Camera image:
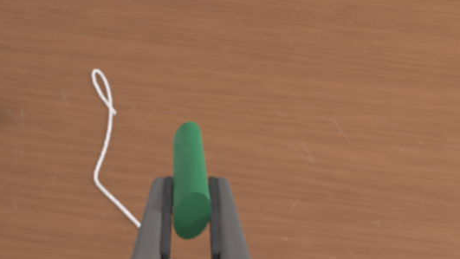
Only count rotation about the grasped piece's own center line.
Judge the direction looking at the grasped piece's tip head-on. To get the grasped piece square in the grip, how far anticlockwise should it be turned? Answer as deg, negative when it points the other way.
-15
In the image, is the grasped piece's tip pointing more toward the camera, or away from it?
Away
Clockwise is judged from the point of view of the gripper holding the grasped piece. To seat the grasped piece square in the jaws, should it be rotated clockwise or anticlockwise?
Anticlockwise
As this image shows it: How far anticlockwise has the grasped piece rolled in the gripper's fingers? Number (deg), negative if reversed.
-15
